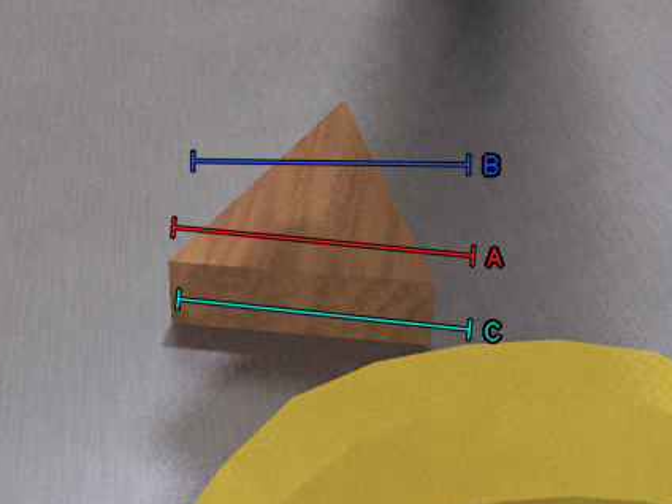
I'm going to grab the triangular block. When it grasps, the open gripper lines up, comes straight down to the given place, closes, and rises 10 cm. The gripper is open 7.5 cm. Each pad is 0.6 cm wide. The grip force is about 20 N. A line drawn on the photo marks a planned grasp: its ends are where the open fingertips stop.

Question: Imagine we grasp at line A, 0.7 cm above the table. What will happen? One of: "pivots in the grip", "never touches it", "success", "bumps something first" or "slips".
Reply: success
